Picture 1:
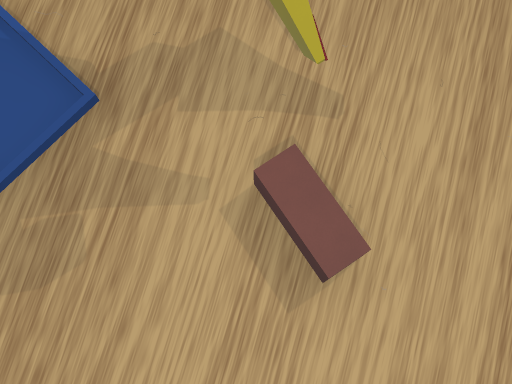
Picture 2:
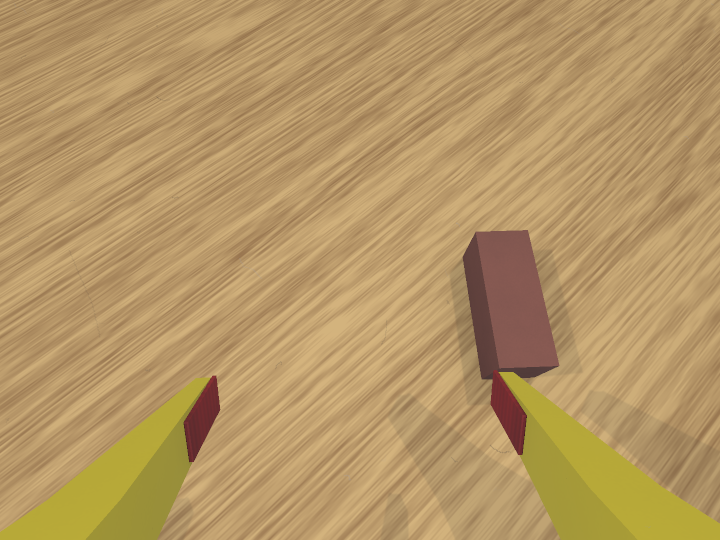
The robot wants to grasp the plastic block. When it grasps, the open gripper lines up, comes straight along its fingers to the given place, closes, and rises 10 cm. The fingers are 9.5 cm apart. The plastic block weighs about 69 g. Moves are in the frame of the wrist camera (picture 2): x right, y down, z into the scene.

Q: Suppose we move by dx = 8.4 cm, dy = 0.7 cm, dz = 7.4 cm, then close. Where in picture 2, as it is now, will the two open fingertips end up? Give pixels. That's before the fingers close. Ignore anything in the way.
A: (427, 365) and (607, 362)

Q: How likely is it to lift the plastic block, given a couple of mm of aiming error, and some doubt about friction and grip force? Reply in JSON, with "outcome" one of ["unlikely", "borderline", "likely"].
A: {"outcome": "likely"}
